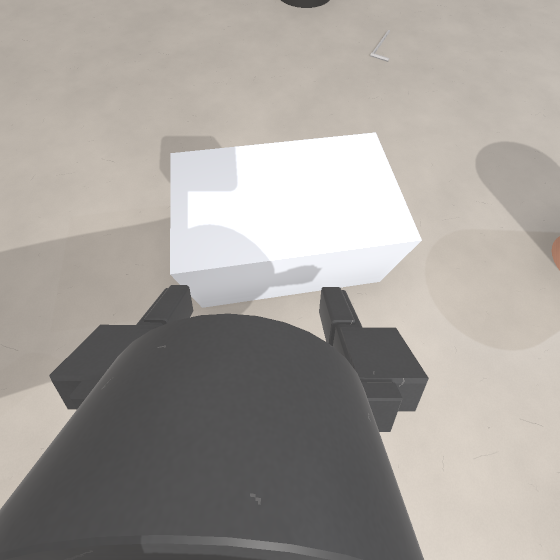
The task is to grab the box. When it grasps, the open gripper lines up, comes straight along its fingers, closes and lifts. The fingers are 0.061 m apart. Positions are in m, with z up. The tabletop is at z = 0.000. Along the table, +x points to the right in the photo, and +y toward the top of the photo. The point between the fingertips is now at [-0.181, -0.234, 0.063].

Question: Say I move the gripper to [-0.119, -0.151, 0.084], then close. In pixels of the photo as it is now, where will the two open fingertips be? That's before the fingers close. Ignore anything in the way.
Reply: [320, 135] and [436, 137]

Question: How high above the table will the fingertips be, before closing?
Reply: 0.084 m

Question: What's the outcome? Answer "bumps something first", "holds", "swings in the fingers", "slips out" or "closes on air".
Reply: closes on air
